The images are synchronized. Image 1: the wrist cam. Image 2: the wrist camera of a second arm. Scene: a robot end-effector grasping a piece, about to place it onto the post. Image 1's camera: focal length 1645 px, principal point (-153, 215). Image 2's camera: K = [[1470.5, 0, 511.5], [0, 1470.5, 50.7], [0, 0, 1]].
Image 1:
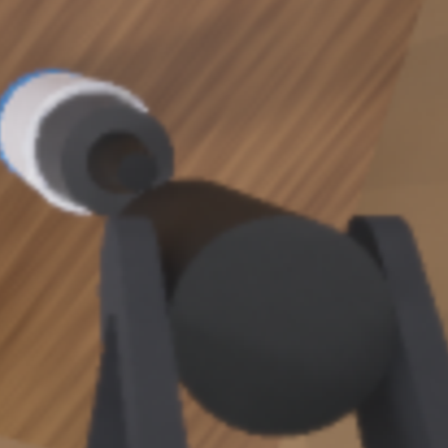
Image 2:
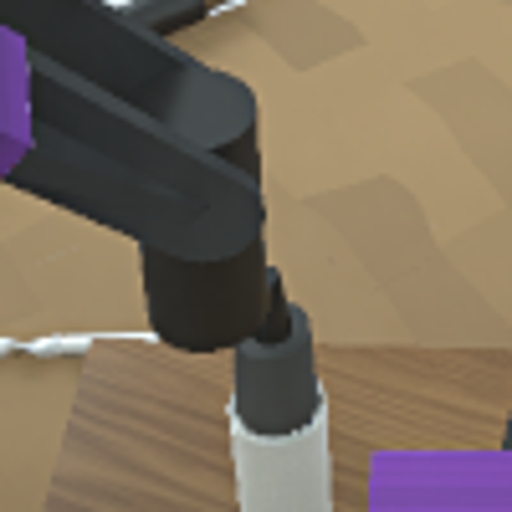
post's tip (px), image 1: (138, 172)
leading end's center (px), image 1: (188, 264)
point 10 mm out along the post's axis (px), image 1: (160, 184)
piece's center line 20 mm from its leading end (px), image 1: (237, 297)
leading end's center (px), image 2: (208, 309)
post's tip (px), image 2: (266, 275)
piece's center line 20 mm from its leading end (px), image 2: (198, 196)
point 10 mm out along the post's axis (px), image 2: (261, 222)
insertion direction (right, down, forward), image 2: [-0.05, 0.78, 0.63]
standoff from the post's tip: 0.4 mm
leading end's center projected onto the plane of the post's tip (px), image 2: (208, 311)
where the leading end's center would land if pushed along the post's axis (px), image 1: (187, 263)

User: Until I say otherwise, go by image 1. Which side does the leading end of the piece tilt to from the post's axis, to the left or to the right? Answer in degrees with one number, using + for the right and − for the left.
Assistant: 1

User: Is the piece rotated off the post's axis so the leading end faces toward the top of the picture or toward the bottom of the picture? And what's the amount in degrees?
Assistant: 1° down

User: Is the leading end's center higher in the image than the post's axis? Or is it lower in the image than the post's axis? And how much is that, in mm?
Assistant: 8.2 mm lower

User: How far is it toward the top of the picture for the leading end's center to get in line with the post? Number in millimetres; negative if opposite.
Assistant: 8.2
